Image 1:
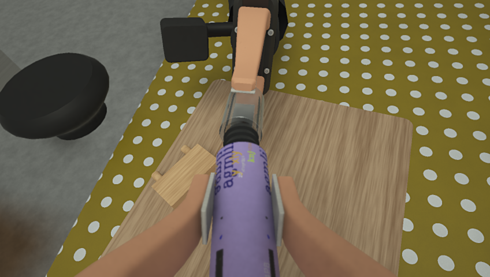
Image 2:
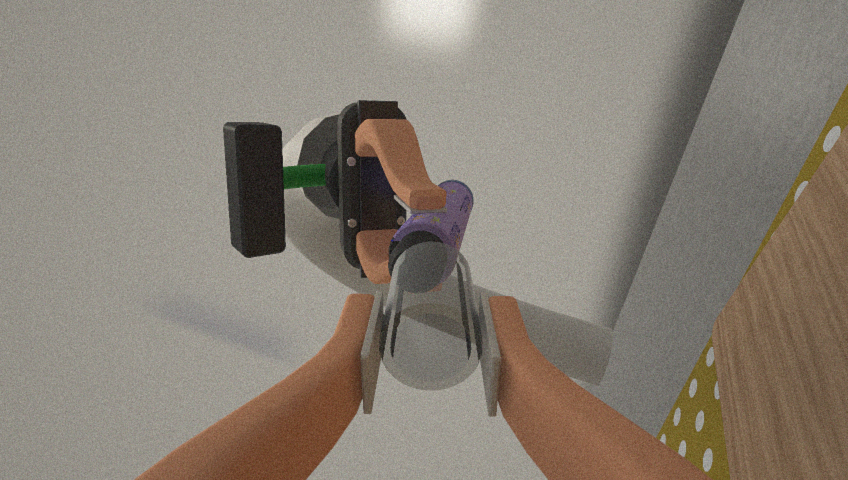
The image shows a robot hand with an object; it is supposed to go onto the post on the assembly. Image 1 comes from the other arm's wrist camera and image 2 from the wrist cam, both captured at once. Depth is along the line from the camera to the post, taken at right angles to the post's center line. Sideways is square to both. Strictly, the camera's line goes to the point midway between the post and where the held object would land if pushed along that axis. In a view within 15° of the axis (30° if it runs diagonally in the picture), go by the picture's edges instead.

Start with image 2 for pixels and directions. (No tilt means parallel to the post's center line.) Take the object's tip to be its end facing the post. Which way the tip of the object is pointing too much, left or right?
It points too much to the left.

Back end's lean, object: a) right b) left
a

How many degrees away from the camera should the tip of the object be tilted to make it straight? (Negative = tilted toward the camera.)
3°

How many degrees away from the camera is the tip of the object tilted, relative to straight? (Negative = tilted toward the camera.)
-3°

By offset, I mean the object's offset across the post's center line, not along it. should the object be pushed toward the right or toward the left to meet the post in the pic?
toward the left

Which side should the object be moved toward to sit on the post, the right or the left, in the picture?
left

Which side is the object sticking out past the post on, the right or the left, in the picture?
right
